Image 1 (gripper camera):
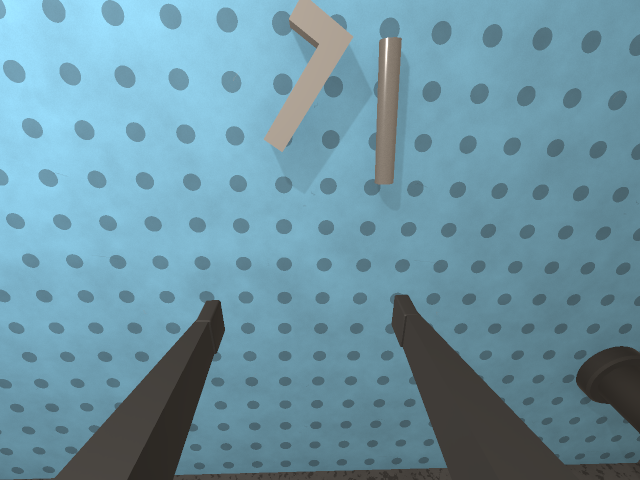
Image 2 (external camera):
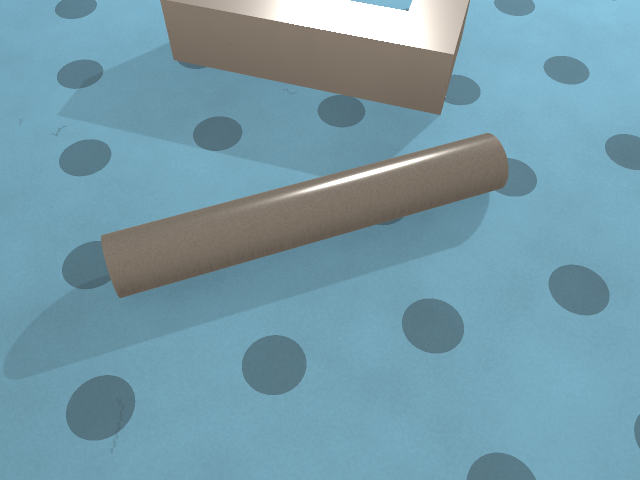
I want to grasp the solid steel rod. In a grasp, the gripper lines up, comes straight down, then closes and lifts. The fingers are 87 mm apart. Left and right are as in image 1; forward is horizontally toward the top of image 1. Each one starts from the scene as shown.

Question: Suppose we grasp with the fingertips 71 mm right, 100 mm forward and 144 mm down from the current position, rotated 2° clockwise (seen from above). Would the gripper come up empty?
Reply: Yes.

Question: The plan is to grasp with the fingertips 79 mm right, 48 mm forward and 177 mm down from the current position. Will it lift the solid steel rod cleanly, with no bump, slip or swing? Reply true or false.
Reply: false

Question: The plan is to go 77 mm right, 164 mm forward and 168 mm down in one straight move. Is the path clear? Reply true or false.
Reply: false

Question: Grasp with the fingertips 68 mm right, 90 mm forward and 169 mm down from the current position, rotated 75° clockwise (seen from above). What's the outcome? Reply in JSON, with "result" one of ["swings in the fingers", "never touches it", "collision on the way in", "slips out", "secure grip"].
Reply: {"result": "collision on the way in"}

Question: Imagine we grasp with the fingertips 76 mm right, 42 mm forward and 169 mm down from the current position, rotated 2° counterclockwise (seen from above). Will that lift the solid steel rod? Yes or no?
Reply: Yes

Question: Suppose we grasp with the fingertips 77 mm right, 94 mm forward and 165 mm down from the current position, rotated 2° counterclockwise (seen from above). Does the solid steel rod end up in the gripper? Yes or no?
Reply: Yes

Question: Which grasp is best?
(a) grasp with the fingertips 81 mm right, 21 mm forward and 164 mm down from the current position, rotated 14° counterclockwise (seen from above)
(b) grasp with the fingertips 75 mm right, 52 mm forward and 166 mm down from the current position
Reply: (b)

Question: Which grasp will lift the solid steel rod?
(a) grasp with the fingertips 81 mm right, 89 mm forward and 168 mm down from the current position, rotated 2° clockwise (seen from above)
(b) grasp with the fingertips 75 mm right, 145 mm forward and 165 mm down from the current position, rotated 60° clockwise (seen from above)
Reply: (a)

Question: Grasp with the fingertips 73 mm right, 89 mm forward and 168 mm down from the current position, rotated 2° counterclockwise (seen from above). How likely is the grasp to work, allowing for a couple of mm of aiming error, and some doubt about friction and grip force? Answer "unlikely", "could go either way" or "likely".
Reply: likely

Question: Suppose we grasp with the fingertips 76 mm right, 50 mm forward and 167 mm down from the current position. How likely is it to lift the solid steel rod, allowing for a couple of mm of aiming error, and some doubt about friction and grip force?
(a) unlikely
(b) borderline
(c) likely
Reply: c
